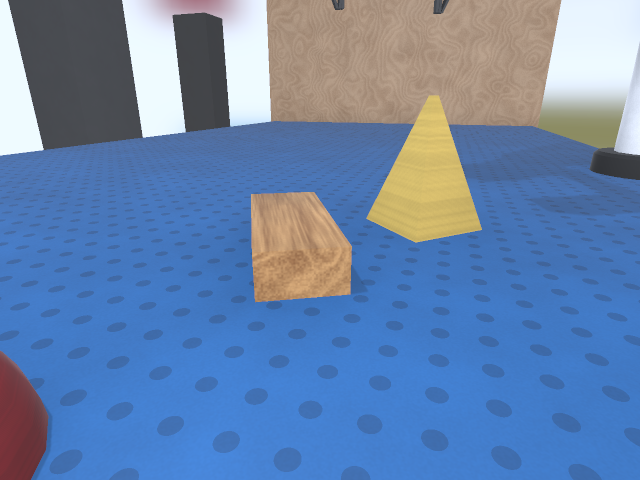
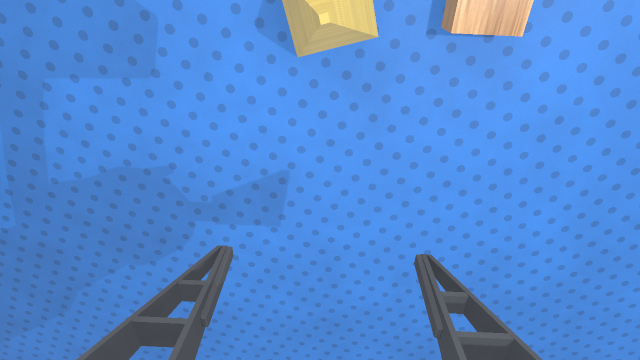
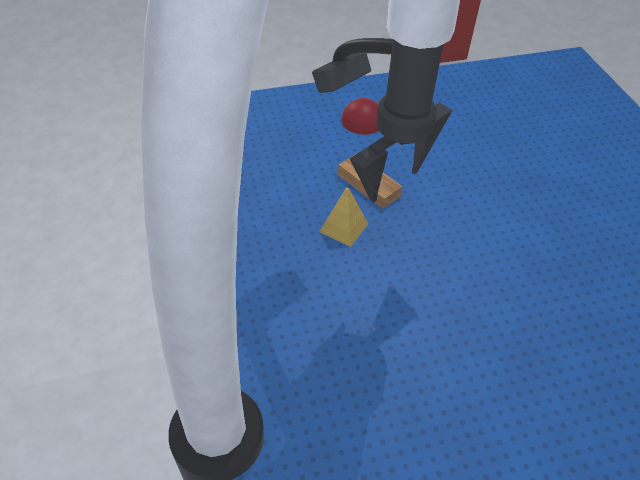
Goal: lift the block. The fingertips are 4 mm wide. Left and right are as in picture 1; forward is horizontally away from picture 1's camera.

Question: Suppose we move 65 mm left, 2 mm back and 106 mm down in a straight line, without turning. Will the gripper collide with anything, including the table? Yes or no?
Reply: No
